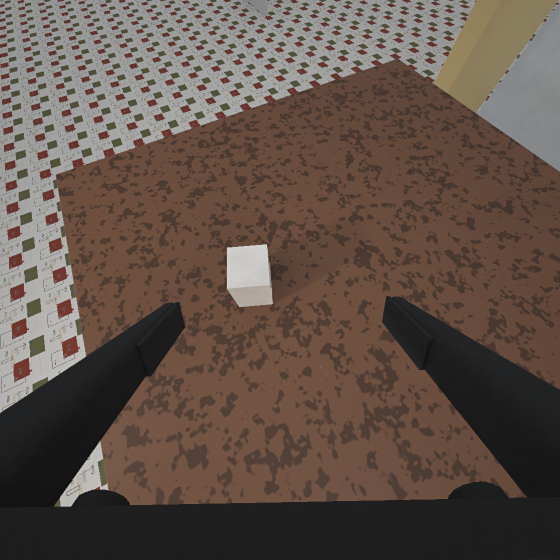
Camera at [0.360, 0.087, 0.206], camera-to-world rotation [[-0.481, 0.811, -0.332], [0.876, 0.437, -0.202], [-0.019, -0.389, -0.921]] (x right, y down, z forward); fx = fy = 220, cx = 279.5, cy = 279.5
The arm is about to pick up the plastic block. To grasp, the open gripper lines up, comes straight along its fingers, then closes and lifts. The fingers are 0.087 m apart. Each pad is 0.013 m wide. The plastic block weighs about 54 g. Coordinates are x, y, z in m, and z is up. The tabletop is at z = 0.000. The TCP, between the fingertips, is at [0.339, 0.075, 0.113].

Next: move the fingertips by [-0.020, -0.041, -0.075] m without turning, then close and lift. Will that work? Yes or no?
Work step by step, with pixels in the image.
Open fingertips: [197, 292] and [304, 289]
Their height above the table: 0.038 m
Way in: clear.
The fingers overlap it by 0.009 m from their tips.
Width at the pads: 0.032 m
Once gripped, the pads press on it head-on.
Weight: about 54 g
Center of mass: [252, 278]
The pads can hold that.
Answer: Yes
